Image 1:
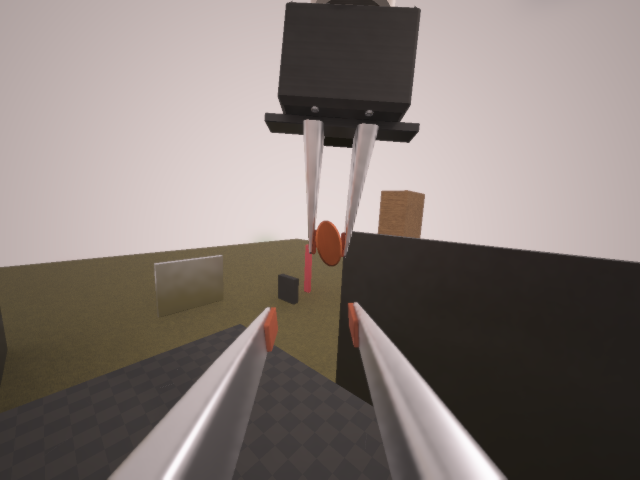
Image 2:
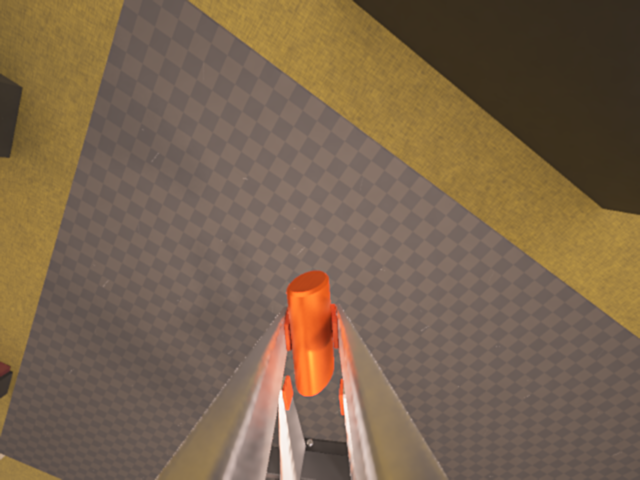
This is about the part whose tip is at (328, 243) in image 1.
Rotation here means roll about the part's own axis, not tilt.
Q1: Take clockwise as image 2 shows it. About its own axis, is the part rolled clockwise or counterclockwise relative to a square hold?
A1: clockwise
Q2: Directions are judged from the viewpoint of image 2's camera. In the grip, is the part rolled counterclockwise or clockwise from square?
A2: clockwise
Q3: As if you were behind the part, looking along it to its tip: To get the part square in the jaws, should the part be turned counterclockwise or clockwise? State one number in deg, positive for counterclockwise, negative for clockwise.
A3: 16
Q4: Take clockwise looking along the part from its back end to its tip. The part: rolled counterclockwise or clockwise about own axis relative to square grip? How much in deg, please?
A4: clockwise, 16 degrees
